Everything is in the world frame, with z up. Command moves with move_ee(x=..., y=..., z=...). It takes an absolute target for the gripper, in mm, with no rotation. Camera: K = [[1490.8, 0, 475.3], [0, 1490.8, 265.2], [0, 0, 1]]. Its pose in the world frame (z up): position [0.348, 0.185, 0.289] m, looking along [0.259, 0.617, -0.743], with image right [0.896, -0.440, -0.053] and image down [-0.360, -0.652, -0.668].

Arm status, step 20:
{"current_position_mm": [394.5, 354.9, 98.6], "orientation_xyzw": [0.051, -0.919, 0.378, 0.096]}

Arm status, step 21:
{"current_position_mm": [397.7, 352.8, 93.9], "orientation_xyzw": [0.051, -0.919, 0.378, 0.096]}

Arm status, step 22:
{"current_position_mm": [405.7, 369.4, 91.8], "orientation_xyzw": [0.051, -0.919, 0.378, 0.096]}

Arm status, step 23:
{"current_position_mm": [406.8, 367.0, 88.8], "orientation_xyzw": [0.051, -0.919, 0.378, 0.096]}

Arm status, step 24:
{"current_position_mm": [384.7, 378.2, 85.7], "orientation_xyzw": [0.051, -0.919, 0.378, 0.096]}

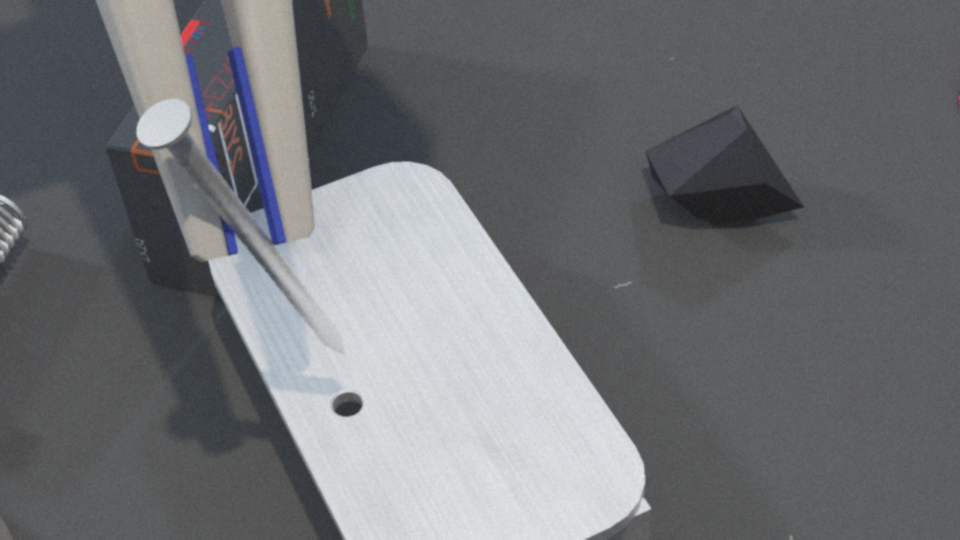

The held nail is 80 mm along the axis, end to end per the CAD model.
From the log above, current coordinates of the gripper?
[384.7, 378.2, 85.7]

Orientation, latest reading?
[0.051, -0.919, 0.378, 0.096]

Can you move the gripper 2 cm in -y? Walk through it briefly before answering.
Now at [384.7, 378.2, 85.7]
Move by [0.0, -20.0, 0.0]
x: 384.7 + 0.0 = 384.7
y: 378.2 - 20.0 = 358.2
z: 85.7 + 0.0 = 85.7
Final answer: move_ee(x=384.7, y=358.2, z=85.7)
